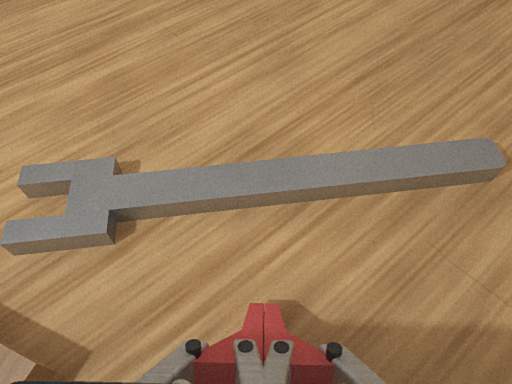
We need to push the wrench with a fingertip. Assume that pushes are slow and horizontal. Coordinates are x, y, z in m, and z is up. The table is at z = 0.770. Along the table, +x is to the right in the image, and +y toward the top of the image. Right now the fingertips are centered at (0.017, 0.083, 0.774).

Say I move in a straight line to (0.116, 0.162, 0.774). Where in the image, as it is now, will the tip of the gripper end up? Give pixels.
(473, 142)

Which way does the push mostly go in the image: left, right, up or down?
right

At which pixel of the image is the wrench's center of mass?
(242, 185)

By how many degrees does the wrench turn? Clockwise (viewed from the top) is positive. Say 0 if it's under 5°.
-9
